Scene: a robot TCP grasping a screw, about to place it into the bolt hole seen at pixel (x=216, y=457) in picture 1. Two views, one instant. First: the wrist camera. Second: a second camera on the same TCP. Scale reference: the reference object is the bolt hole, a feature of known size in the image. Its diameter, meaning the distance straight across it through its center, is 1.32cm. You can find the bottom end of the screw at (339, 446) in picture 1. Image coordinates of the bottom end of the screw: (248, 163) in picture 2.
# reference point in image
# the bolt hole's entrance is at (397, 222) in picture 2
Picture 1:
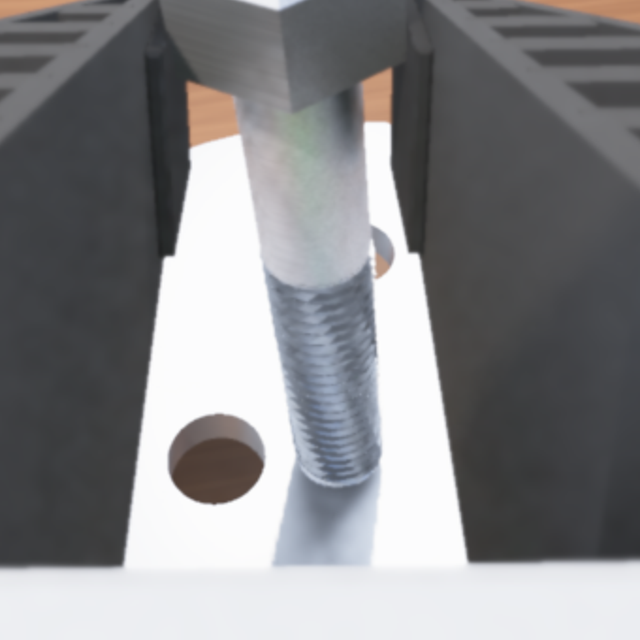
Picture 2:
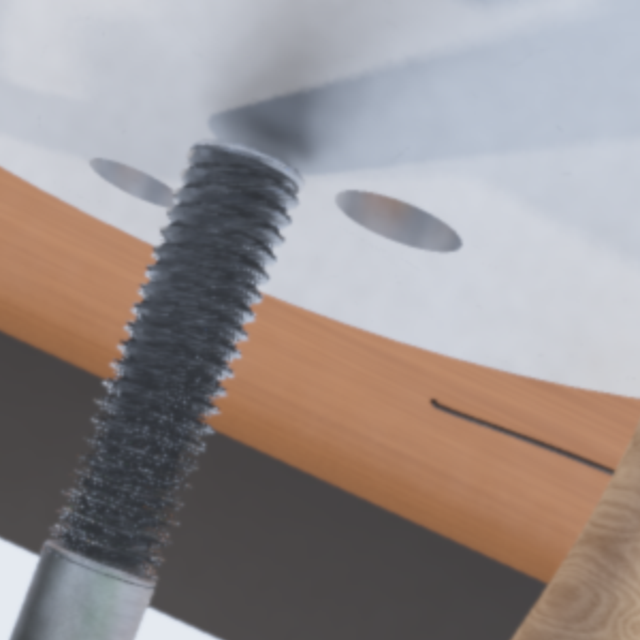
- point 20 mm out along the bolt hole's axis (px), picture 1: (206, 370)
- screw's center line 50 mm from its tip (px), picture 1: (308, 183)
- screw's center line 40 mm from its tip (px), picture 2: (103, 552)
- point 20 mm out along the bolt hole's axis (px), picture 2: (309, 407)
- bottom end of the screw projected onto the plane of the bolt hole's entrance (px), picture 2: (255, 147)
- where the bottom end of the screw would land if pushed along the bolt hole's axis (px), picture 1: (338, 453)
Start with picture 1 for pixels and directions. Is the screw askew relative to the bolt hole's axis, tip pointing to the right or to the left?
right
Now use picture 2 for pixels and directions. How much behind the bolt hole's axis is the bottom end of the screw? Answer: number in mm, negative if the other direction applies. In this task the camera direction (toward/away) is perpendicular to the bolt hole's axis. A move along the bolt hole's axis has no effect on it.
-4
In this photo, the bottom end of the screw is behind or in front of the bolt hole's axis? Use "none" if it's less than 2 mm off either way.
in front
